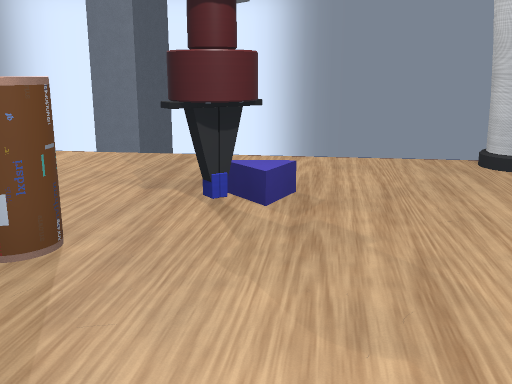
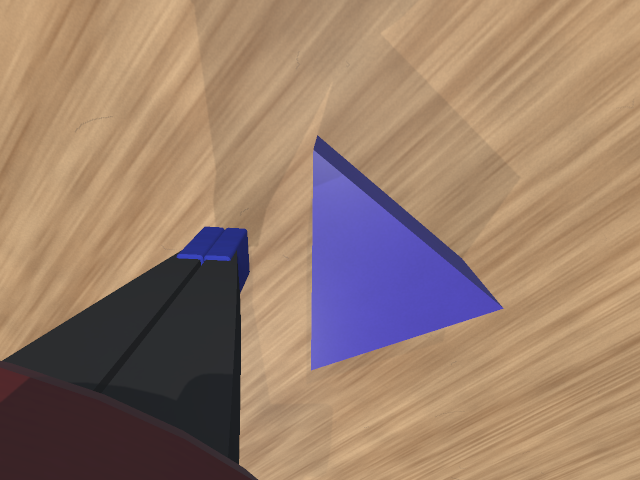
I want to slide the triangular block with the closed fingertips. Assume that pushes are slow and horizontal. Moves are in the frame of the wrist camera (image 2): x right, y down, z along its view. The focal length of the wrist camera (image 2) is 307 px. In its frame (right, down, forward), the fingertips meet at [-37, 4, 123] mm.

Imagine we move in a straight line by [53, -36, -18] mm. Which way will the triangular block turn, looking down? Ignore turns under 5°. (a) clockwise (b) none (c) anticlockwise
a

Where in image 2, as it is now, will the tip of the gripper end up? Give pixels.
[366, 147]

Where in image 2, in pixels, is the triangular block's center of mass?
[370, 262]

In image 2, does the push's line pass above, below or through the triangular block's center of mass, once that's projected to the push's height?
Above it
